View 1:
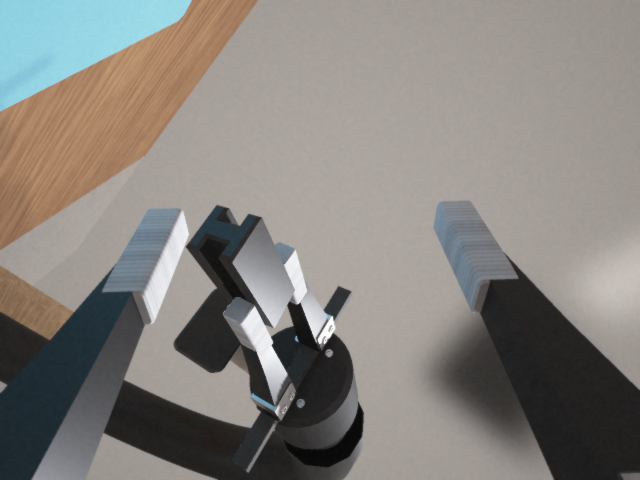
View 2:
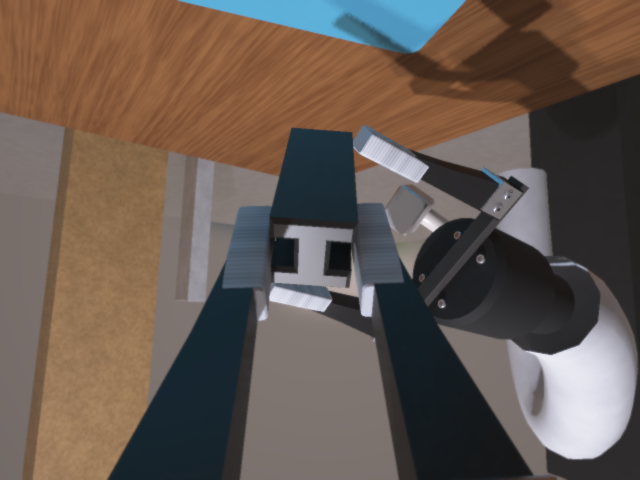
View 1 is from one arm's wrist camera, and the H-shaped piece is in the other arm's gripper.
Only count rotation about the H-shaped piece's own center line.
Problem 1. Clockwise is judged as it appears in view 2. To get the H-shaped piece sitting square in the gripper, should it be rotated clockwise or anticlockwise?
anticlockwise
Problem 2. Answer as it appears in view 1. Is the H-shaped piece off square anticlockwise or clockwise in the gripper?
anticlockwise
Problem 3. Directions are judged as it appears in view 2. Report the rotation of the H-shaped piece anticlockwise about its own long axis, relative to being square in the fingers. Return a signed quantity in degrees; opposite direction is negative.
-4.1
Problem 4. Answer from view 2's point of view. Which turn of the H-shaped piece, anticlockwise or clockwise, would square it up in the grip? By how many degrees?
anticlockwise, 4.1 deg
